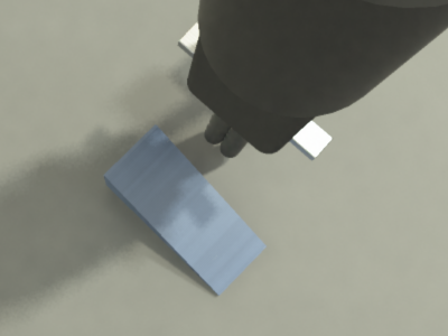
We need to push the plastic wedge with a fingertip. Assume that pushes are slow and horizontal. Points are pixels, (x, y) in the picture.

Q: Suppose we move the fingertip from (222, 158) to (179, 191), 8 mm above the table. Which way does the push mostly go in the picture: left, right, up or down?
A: left

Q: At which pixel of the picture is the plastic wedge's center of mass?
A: (171, 197)

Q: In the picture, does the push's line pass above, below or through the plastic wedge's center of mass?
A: Through it

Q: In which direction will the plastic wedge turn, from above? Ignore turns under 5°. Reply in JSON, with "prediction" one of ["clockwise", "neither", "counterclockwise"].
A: {"prediction": "neither"}
